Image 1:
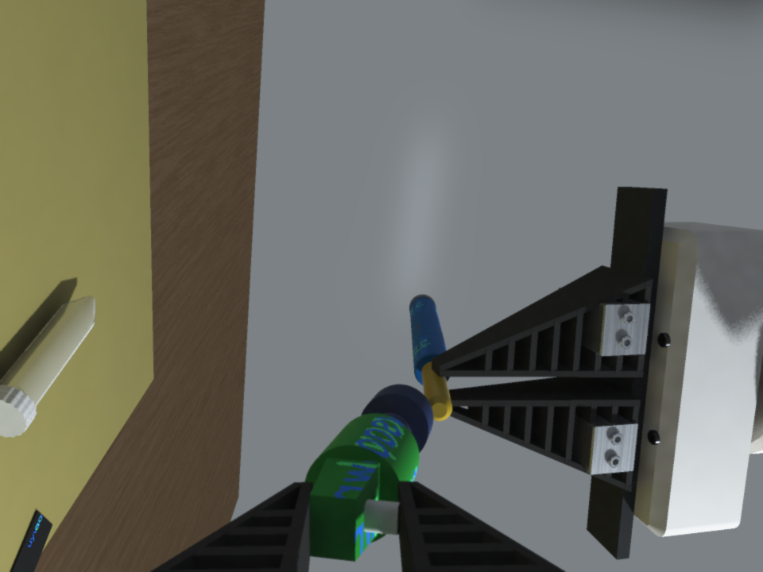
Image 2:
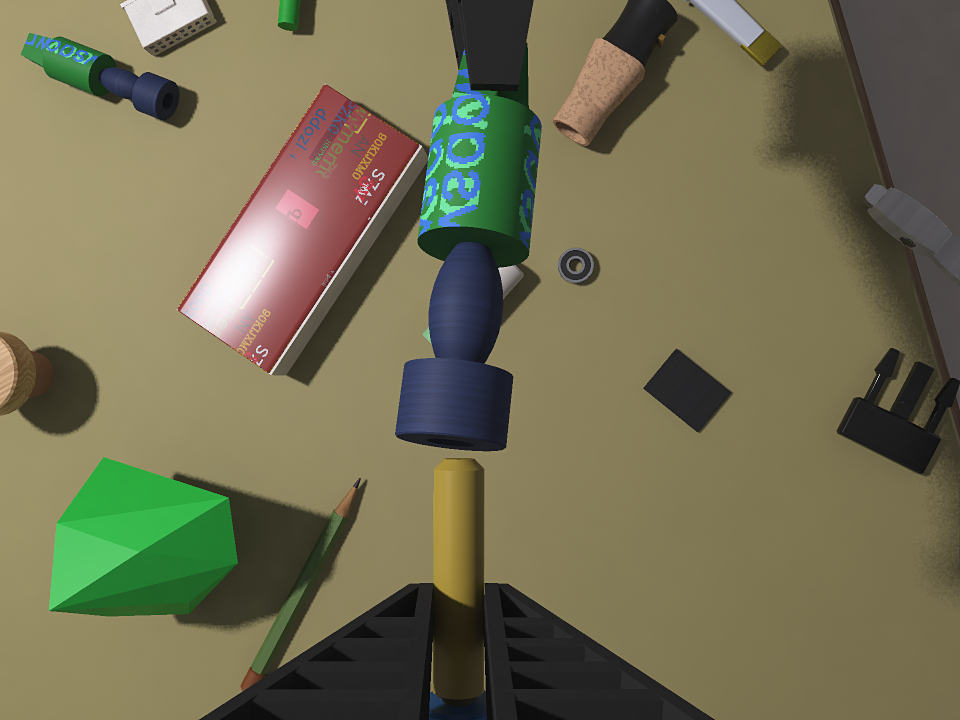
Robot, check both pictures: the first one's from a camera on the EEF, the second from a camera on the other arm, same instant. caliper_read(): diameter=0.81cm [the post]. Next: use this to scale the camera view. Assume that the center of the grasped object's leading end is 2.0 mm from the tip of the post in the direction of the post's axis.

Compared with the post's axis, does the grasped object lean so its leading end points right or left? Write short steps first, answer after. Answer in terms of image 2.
Leading end at (450,442)
50 mm back along its center line: (481,177)
If it were straight, that would be at (451,158)
The difference has a component of 30.6 px right
At about 5.5 px/mm, that's 30.6 / 5.5 = 5.6 mm
Its tail end leans asin(5.6 / 50) = 6° that way, so its leading end points left
Final answer: Left
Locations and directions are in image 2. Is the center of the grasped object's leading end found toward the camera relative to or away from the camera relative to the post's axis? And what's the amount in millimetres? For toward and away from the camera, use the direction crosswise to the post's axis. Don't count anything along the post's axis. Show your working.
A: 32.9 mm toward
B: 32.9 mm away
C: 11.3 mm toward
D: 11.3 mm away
Image 2: leading end at (450,442), post at (459,458)
Image 1: leading end at (400,416), post at (439,410)
Let g be the gap along the axis, d the offset away from image 2's camera, and s the offset to the right in image 2
s ≈ -1.5 mm
In image 2 it looks 2.7 mm out along the axis: 1.0 g + 0.07 d = 2.7
In image 1 it looks -11.4 mm across the axis (right is positive): -0.98 d + 0.19 s = -11.4
Solving: g = 1.9 mm, d = 11.3 mm
Final answer: D
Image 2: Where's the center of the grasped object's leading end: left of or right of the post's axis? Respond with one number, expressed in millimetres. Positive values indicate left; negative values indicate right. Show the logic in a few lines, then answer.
Leading end at (450,442), post at (459,458)
Gap along the axis ≈ 2.0 mm
Pushed straight on, it lands at (450,454)
Its miss has a component of 8.7 px left
Scale that way ≈ 6.02 px/mm
Offset = 8.7 / 6.02 = 1.4 mm
Final answer: 1.4
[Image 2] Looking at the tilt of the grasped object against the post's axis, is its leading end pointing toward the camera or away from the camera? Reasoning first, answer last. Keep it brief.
If it were straight, the grasped object would be seen about 87° from end-on
It's seen about 97° from end-on
Its tail end leans 97 - 87 = 10° away from the camera, so its leading end points toward the camera
Final answer: Toward
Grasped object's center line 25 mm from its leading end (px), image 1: (385,441)
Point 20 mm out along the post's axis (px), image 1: (443,438)
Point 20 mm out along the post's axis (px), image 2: (459,333)
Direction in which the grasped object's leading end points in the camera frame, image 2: [-0.11, 0.97, -0.22]
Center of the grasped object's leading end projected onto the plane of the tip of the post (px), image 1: (400,413)
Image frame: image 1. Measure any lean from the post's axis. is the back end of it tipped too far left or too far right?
left
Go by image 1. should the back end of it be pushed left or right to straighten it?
right
